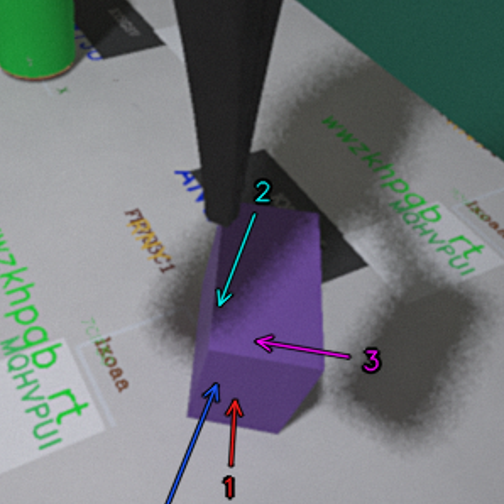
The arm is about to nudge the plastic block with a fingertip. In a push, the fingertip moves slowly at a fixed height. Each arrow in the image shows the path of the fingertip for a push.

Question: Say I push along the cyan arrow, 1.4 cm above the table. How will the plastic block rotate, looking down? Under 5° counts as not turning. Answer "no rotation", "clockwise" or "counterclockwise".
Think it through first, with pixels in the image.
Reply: The push goes from (254, 214) to (219, 304).
In the image, it goes mostly down.
The center of mass is at (251, 317). Projected to the push's height, it's at (243, 335).
The push's line passes left of the center of mass.
Pushing down, left of the center of mass, turns it counterclockwise.
Answer: counterclockwise
